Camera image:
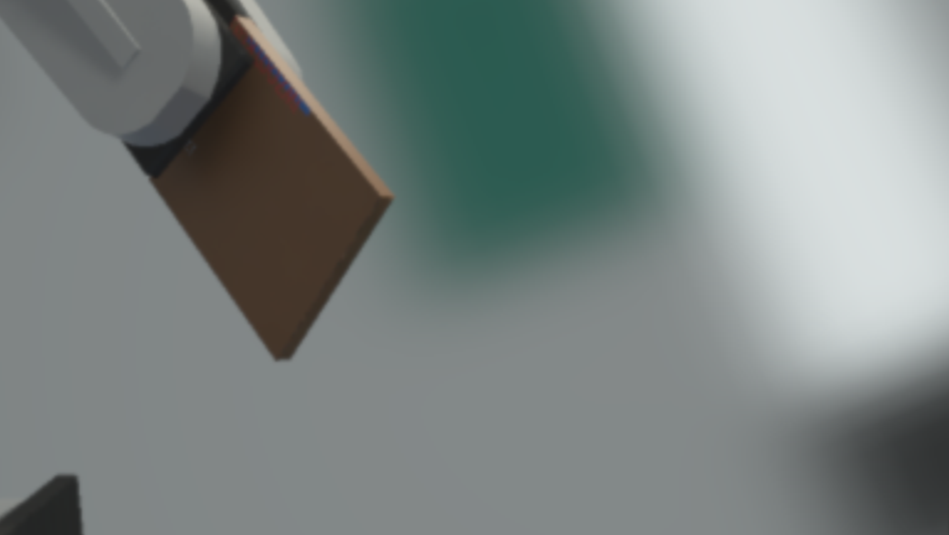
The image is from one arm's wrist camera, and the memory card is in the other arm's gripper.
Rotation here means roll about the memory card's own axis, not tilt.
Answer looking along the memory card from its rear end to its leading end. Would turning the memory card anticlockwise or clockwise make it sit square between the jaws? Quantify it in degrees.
Anticlockwise, 14°

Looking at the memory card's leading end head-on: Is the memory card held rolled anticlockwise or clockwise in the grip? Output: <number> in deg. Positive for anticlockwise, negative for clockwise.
14

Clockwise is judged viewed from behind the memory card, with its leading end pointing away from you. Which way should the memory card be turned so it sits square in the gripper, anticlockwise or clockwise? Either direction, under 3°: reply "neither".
Anticlockwise

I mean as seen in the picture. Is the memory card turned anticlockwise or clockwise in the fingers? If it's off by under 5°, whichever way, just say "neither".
Anticlockwise
